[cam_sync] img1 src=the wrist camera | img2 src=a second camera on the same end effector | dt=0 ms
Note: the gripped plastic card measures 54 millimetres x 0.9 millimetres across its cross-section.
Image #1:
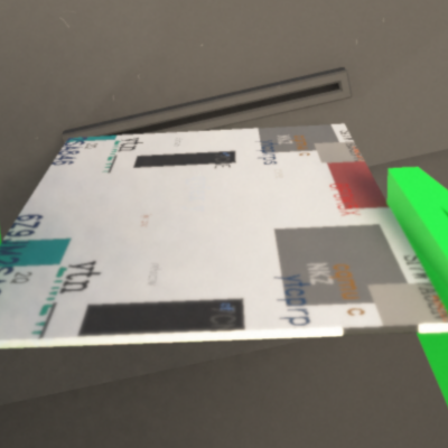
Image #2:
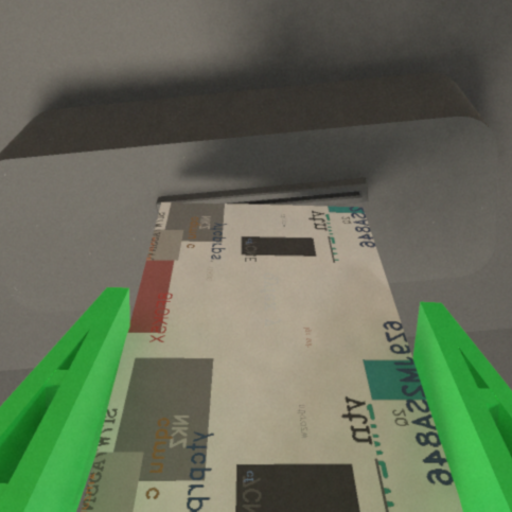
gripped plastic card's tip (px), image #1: (205, 132)
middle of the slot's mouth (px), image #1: (206, 116)
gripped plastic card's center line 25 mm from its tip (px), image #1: (202, 169)
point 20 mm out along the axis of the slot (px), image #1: (209, 140)
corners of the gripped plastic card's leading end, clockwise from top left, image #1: (75, 137), (336, 124), (337, 128), (76, 141)
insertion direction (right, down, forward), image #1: [-0.01, -0.25, 0.97]
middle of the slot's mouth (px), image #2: (261, 203)
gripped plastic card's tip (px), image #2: (263, 205)
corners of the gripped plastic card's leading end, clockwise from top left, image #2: (166, 201), (357, 206), (357, 209), (166, 204)
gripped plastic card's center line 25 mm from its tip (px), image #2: (265, 260)
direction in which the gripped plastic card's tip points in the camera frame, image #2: [-0.06, -0.36, 0.93]
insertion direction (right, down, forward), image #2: [0.00, -0.37, 0.93]
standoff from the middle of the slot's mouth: 4.9 mm
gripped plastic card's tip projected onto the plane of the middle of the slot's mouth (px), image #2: (263, 196)
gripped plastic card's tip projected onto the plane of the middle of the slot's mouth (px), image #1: (204, 127)
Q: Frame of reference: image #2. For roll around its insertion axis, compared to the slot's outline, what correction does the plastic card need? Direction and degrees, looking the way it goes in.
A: Counterclockwise 9.4°
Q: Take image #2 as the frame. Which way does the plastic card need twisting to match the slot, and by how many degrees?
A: Counterclockwise, 9.4°
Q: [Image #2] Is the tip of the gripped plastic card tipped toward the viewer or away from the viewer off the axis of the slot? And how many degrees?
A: 0.8 deg away
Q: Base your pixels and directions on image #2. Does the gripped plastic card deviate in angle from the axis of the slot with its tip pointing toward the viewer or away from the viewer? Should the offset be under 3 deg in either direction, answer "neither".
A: neither
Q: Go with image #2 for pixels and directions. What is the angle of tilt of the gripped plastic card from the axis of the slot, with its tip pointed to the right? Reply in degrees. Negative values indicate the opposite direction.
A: -3.0
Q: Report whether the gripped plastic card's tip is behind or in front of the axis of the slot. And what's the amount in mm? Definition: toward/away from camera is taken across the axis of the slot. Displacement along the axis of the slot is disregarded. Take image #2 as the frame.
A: 2.1 mm in front
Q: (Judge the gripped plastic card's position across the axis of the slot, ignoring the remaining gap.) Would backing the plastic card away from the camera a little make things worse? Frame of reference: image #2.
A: No
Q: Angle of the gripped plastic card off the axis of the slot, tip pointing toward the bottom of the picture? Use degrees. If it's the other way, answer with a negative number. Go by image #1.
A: -0.9
